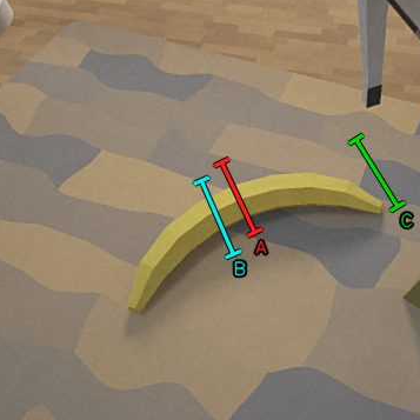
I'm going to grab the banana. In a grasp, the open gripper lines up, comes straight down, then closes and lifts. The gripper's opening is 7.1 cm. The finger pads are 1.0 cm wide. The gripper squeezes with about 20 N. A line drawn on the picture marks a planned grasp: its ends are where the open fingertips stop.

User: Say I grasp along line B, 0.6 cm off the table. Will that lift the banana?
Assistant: Yes.
